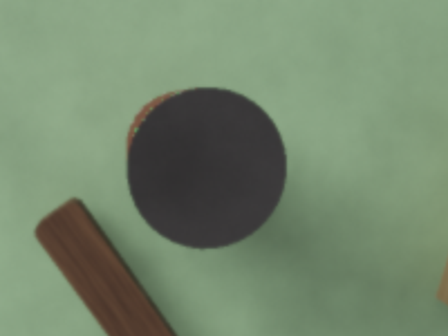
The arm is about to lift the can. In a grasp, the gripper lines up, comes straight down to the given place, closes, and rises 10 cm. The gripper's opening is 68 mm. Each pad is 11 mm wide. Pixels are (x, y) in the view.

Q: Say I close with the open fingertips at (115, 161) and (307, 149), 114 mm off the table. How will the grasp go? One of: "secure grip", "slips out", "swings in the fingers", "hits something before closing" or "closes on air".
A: secure grip
